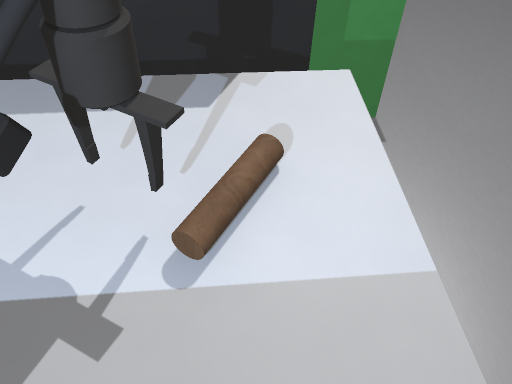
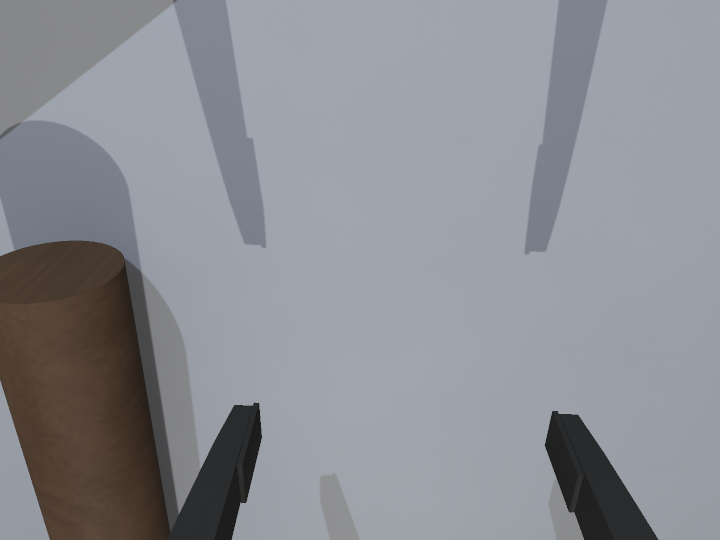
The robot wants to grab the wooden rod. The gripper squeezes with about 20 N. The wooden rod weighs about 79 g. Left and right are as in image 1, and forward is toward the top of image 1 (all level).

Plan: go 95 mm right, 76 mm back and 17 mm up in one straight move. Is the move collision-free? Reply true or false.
true
